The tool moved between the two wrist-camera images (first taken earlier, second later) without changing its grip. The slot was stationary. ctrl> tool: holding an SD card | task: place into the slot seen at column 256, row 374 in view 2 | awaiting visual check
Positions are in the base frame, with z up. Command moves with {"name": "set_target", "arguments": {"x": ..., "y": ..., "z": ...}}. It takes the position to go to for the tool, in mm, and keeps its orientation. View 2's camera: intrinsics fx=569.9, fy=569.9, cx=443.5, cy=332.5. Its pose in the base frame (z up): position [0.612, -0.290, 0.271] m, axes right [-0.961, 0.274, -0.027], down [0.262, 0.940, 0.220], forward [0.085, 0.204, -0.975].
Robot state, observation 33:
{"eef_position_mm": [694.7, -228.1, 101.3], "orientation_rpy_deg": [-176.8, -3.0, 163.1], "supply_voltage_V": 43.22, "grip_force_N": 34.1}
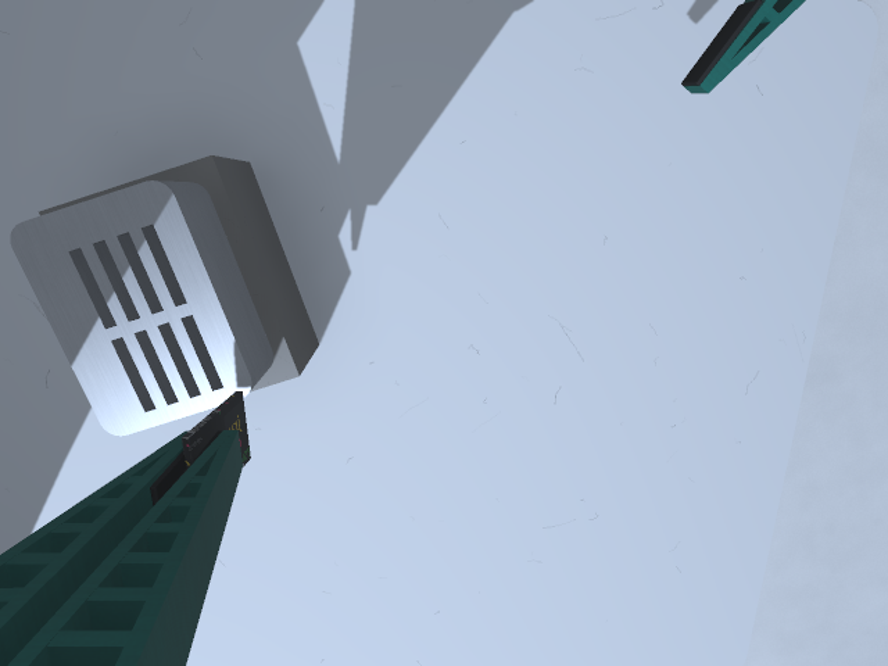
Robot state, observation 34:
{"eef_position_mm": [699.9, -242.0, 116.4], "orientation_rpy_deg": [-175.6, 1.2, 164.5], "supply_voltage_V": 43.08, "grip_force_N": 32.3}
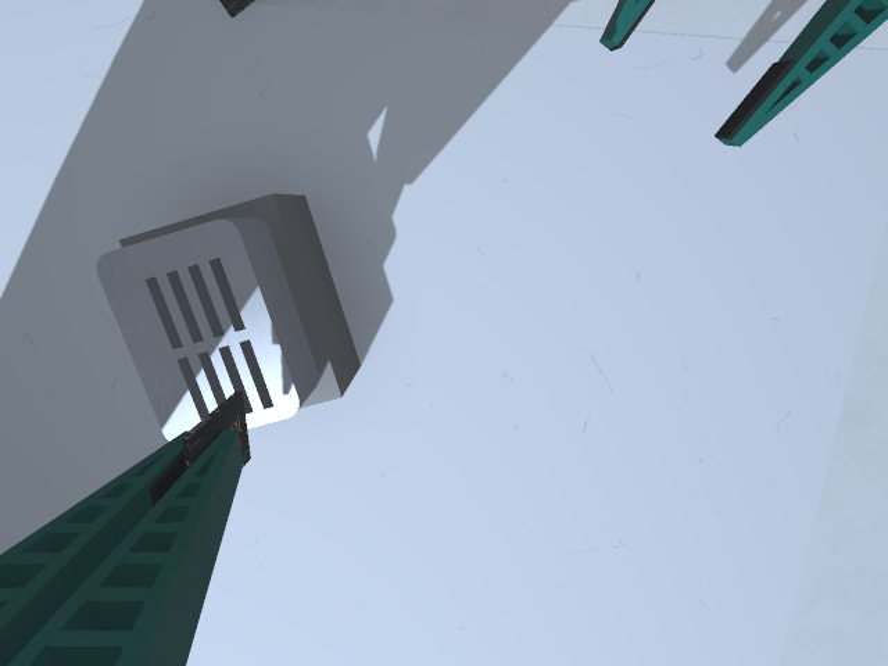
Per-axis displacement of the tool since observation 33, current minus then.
[5.2, -13.9, 15.1]
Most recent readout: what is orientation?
[-175.6, 1.2, 164.5]
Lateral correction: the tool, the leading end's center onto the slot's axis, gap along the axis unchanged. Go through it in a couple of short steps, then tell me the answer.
Now at [699.9, -242.0, 116.4]
Move by [-0.4, -10.7, 0.0]
x: 699.9 - 0.4 = 699.5
y: -242.0 - 10.7 = -252.7
z: 116.4 + 0.0 = 116.4
=> {"name": "set_target", "arguments": {"x": 699.5, "y": -252.7, "z": 116.4}}
